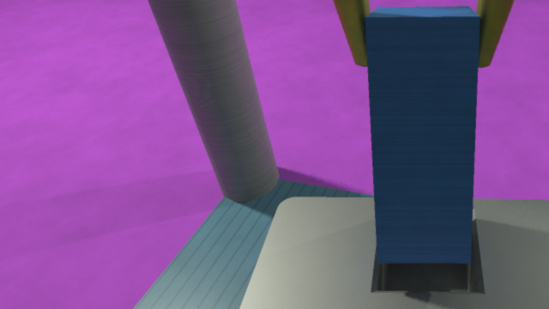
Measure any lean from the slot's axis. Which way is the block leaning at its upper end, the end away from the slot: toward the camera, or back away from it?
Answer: Back away from it
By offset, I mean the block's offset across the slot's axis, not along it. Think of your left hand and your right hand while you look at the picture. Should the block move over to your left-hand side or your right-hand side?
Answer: It should move over to the right-hand side.
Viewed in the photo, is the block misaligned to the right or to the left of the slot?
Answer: Left
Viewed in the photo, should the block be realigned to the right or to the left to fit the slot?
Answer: Right
